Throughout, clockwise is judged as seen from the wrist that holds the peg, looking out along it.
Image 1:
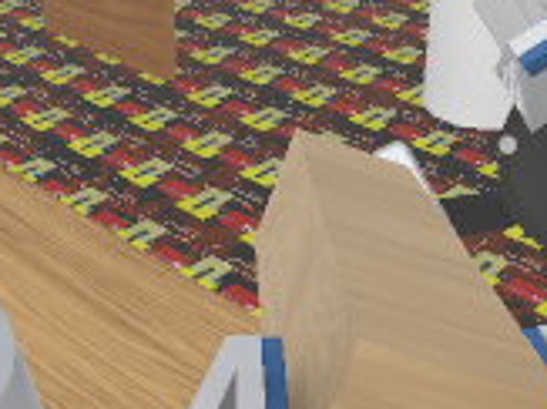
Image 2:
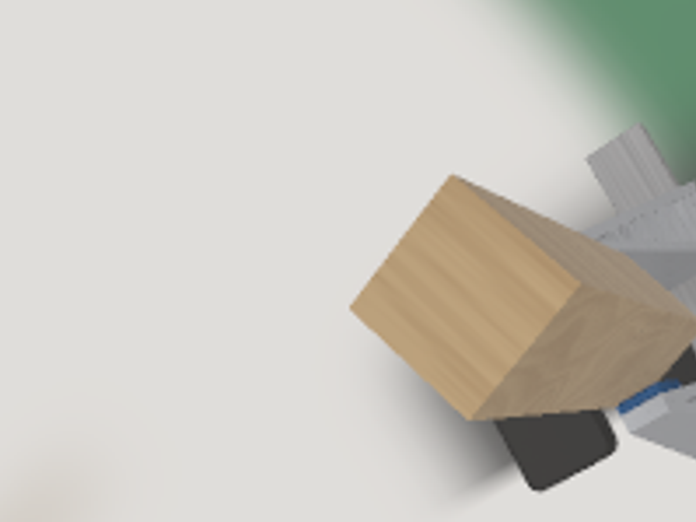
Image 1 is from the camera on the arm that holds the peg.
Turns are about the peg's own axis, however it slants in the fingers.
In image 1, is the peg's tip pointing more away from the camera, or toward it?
away
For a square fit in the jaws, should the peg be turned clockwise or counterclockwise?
counterclockwise
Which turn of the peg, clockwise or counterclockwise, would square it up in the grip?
counterclockwise
